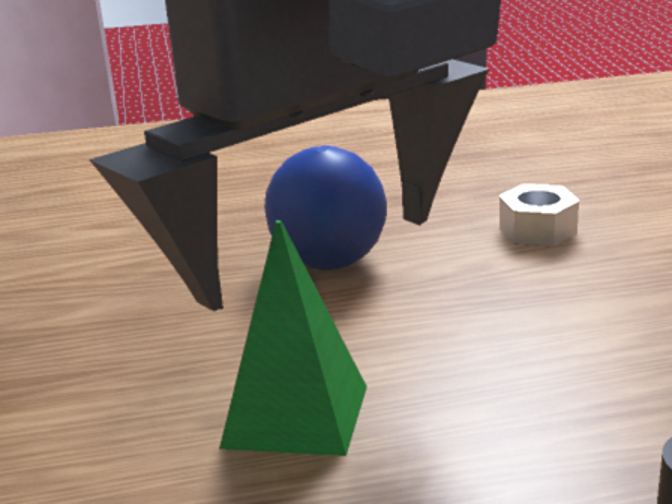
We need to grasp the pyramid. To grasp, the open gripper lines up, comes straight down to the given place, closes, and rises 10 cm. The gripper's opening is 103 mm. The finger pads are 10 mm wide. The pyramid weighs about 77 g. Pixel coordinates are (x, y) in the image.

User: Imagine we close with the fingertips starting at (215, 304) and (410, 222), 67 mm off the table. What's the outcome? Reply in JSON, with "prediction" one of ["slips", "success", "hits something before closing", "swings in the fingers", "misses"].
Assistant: {"prediction": "success"}
